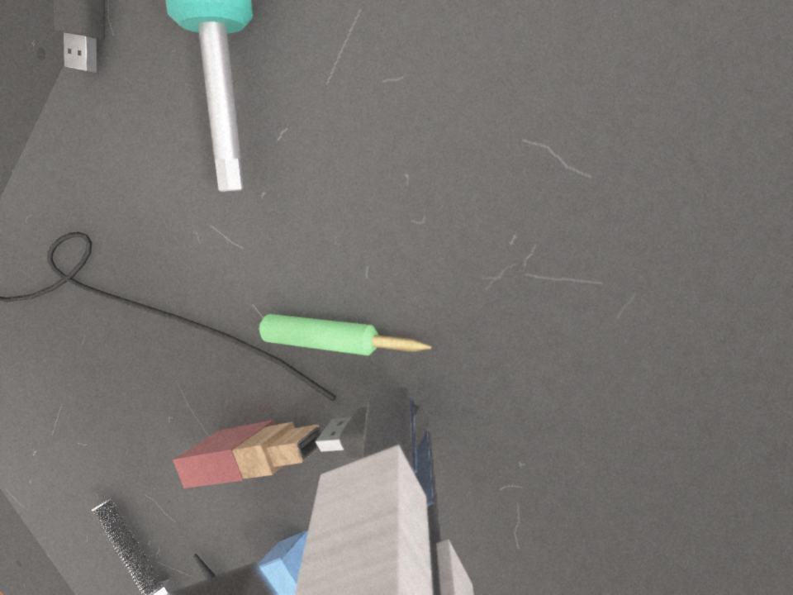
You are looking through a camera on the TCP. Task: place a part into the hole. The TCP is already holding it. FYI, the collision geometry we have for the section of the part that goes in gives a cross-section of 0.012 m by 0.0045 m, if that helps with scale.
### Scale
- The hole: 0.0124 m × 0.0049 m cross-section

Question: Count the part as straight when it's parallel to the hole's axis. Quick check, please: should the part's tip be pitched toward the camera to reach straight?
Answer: Yes
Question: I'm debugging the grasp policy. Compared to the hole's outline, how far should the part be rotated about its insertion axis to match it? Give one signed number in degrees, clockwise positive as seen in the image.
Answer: 14°
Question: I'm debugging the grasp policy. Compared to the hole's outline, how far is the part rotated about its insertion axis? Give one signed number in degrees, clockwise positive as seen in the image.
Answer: -14°
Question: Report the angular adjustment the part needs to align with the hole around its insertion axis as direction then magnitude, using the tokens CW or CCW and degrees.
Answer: CW 14
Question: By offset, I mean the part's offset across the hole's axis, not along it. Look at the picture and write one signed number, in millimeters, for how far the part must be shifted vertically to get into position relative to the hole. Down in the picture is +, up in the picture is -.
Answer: +1.7 mm
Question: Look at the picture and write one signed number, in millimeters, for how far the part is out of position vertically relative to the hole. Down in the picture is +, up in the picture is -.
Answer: -1.7 mm
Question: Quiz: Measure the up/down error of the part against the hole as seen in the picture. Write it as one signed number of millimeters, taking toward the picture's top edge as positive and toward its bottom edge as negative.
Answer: +1.7 mm
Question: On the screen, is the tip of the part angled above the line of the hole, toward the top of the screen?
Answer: Yes
